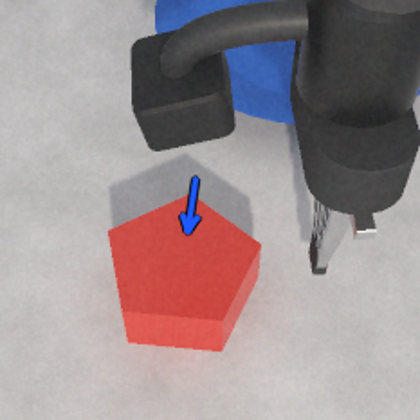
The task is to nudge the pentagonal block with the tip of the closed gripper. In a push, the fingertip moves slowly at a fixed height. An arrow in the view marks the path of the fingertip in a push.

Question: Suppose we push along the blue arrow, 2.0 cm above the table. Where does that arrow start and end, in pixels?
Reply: From [195, 179] to [187, 231]

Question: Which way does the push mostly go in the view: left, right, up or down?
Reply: down

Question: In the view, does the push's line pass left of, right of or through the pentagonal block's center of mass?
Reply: Through it

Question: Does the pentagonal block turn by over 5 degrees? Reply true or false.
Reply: false
